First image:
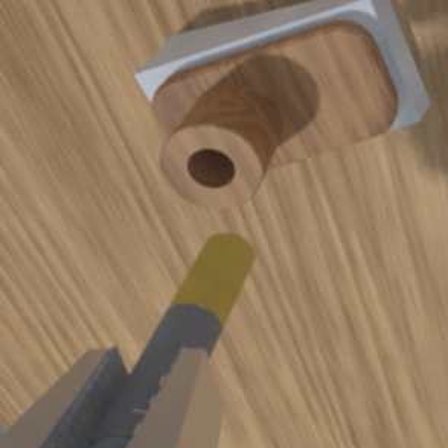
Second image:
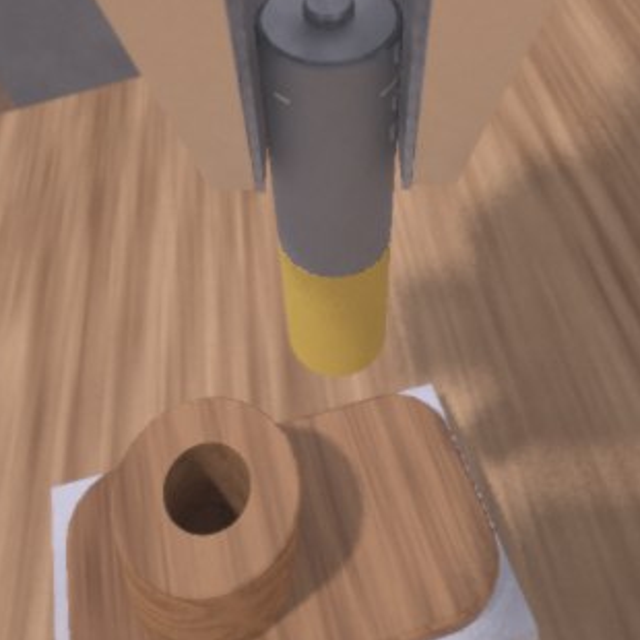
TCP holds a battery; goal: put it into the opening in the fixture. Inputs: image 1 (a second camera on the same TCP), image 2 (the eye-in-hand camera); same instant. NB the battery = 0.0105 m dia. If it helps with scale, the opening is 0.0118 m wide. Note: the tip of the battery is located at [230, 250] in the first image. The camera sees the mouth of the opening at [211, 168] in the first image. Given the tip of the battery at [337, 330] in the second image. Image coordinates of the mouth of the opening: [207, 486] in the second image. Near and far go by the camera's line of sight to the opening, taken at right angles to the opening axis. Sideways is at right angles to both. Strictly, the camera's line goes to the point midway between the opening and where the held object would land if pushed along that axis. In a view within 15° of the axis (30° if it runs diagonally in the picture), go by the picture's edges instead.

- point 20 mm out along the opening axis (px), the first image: [184, 215]
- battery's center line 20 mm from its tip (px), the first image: [190, 328]
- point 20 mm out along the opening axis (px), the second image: [202, 412]
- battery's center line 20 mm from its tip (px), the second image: [334, 220]
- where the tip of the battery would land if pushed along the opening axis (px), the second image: [317, 478]
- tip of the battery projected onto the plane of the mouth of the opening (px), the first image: [270, 161]

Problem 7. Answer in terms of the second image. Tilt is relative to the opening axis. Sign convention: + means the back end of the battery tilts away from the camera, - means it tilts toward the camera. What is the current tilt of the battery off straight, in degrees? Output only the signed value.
-4

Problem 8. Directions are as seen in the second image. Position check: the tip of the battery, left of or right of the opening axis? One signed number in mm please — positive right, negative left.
14.9

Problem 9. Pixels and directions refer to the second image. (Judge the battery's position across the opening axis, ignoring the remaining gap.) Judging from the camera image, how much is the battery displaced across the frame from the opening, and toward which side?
14.9 mm toward the right

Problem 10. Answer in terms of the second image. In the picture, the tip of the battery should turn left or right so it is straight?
left

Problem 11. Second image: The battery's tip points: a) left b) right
b

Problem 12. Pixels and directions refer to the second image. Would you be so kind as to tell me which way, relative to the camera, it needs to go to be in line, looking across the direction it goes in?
Toward the camera
